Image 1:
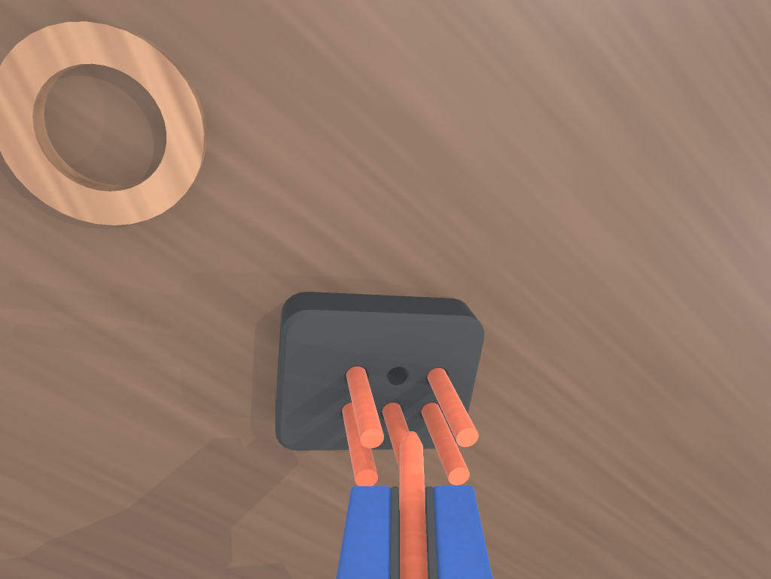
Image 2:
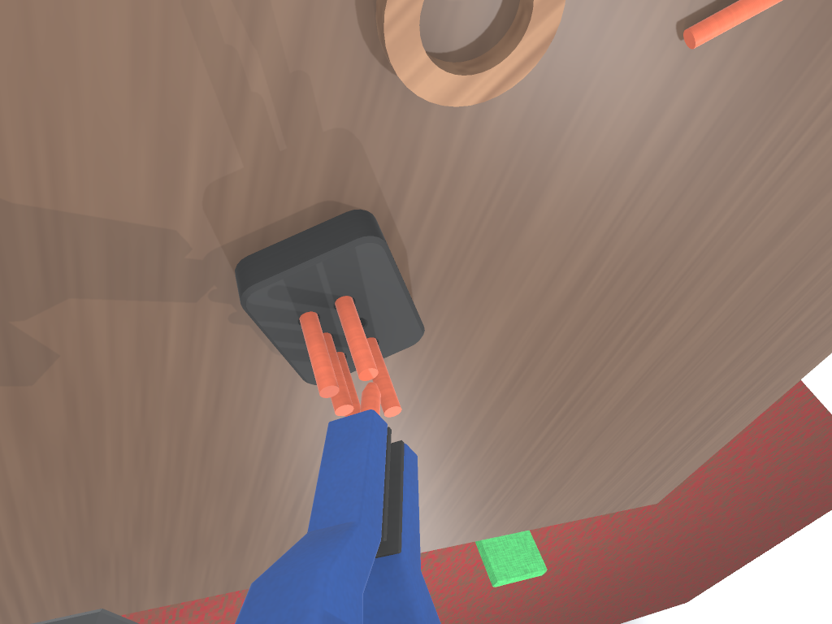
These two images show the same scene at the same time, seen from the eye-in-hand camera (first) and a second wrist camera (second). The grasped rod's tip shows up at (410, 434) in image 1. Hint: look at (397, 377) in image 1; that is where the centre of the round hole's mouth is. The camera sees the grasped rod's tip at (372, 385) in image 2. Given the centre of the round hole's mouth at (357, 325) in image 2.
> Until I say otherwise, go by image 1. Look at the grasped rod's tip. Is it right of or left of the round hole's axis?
left
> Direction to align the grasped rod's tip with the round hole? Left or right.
right
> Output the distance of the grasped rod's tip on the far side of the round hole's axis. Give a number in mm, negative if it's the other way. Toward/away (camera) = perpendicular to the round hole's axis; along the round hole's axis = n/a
1
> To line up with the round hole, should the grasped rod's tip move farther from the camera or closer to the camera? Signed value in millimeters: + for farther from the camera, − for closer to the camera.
-1
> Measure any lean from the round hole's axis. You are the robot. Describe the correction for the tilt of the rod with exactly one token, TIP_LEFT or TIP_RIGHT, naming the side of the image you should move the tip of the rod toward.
TIP_LEFT
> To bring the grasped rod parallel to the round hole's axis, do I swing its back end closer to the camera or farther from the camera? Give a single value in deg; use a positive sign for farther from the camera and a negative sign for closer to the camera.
-12
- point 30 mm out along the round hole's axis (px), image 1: (434, 474)
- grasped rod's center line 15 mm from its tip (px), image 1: (412, 511)
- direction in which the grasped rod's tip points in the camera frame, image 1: [0.02, -0.63, 0.78]
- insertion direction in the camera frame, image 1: [-0.18, -0.39, 0.90]
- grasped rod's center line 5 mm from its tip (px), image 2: (370, 403)
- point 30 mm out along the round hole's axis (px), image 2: (393, 430)
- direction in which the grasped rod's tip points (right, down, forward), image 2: [0.01, -0.71, 0.70]
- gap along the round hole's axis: 18 mm
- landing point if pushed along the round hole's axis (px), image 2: (351, 324)
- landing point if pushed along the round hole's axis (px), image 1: (392, 381)
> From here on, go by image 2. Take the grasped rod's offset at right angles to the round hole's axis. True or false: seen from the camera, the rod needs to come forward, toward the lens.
False
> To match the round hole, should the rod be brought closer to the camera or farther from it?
Farther
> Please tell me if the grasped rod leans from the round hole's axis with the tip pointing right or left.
right
